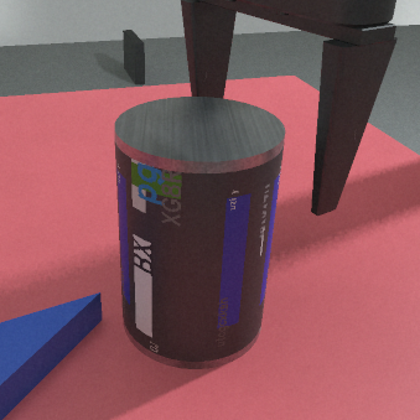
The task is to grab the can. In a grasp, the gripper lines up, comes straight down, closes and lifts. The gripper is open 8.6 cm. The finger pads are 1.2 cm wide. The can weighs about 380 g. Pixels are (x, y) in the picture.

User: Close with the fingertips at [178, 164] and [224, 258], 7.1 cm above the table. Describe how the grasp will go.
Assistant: It's held firmly, and lifts cleanly.
